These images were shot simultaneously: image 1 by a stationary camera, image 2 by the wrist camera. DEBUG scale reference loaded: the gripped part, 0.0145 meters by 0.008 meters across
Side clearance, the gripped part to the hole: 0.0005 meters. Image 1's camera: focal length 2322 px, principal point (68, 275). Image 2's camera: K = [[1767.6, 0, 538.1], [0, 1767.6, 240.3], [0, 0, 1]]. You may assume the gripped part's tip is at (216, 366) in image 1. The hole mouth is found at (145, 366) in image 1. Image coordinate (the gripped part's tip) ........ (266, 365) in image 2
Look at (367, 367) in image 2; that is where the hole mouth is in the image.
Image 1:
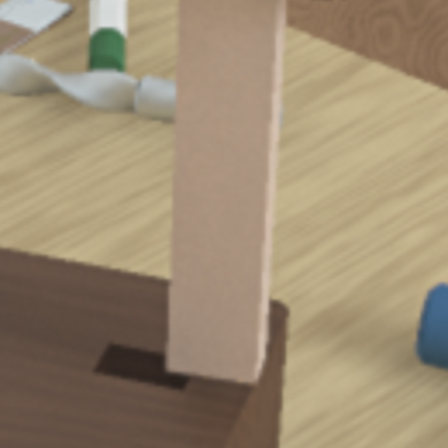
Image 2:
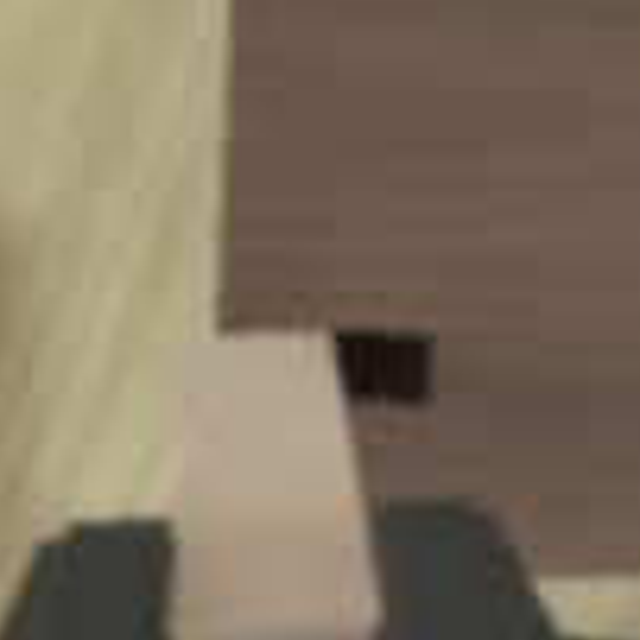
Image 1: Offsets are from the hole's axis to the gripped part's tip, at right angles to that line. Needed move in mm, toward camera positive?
-3.9 mm
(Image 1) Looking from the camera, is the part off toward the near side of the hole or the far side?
Near side
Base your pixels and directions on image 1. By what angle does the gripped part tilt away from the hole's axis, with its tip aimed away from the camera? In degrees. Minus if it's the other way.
1
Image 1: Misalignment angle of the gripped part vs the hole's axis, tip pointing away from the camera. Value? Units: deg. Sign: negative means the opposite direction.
1
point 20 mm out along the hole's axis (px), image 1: (149, 263)
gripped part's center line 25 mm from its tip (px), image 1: (222, 236)
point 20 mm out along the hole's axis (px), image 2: (379, 417)
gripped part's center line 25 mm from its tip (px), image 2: (268, 425)
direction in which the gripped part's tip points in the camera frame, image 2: [-0.16, -0.18, 0.97]
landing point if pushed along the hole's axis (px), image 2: (266, 357)
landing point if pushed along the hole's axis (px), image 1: (215, 383)
